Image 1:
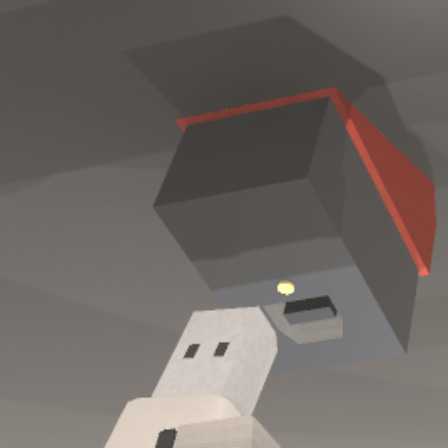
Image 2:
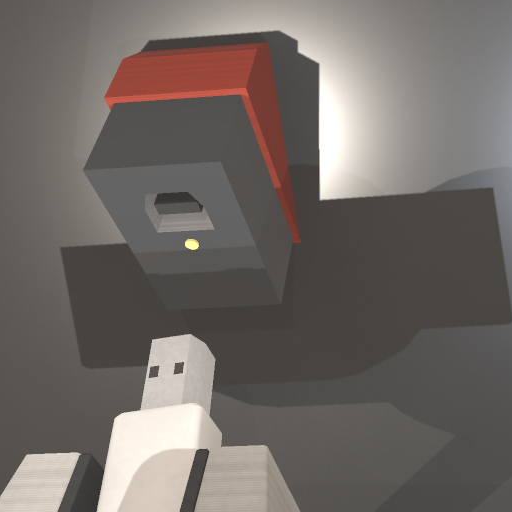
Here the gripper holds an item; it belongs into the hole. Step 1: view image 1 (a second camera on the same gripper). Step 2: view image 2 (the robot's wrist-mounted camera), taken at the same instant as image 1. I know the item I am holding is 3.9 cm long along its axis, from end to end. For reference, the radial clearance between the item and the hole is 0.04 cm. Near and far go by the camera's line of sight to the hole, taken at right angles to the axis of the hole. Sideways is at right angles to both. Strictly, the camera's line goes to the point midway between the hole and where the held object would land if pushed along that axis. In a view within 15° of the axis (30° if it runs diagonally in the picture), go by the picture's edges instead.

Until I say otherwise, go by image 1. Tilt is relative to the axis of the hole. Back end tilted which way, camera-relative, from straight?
Away from the camera.

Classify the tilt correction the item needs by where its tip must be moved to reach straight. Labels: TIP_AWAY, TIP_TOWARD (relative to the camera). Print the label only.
TIP_AWAY

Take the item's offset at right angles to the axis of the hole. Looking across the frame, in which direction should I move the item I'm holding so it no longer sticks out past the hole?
To the right.

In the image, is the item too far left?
Yes

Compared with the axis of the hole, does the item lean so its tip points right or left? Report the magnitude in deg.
6° right

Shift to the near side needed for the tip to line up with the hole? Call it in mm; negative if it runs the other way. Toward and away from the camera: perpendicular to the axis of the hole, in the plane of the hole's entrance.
-13.4

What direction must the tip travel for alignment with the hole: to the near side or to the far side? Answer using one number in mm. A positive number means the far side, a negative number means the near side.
13.4
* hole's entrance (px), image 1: (308, 321)
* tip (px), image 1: (241, 329)
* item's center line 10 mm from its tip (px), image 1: (206, 407)
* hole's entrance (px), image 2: (176, 212)
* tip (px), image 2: (180, 348)
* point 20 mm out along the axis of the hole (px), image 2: (138, 327)
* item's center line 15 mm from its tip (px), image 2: (167, 443)
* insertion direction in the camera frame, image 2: [0.01, -0.74, 0.67]
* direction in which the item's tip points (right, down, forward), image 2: [-0.10, -0.75, 0.65]
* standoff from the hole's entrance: 13.4 mm
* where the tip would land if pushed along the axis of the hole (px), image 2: (200, 277)
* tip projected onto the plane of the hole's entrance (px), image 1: (268, 239)

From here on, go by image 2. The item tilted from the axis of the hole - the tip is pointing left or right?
left
